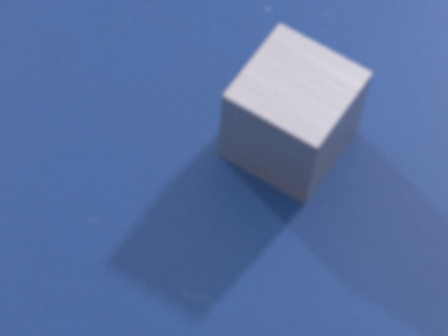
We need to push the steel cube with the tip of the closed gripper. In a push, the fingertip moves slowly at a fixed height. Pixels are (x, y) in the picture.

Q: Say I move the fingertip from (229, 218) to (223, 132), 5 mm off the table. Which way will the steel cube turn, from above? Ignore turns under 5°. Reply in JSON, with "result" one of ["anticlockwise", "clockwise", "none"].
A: {"result": "clockwise"}
